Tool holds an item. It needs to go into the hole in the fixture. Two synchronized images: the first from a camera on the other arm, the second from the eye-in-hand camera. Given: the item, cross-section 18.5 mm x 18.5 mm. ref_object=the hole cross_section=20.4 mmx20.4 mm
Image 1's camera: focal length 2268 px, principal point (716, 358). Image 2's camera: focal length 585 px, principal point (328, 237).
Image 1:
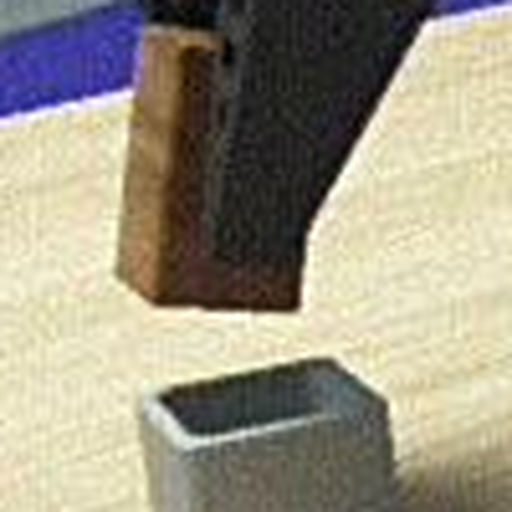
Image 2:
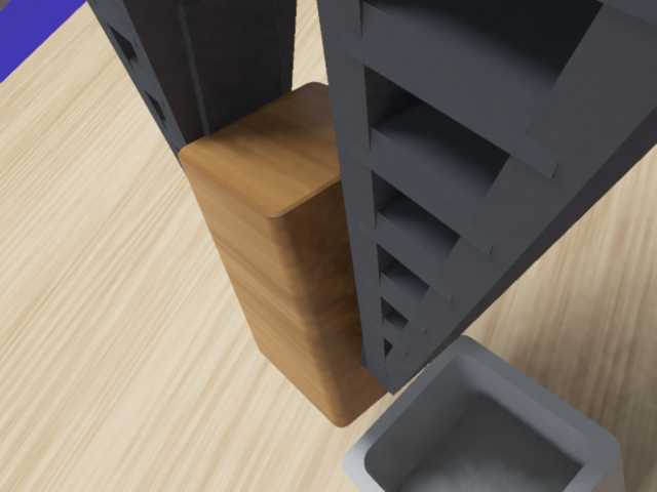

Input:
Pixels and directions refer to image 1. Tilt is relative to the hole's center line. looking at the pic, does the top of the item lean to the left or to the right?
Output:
right
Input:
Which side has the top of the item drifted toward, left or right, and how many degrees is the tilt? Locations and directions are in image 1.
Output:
Right, 14°
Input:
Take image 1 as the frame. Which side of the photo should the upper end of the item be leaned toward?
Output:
The left.
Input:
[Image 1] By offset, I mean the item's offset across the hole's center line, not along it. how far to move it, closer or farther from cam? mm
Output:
closer, 17.0 mm
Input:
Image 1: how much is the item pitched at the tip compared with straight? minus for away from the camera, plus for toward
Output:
+3°
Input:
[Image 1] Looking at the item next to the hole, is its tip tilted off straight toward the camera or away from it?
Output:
Its tip is tilted off toward the camera.
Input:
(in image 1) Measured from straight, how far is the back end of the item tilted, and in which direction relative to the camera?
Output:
3°, away from the camera
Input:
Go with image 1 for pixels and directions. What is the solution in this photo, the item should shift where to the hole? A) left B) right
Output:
B
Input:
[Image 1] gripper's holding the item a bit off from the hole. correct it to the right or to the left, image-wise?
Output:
to the right
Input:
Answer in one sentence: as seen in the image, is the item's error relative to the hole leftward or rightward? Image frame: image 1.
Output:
Its error is leftward.
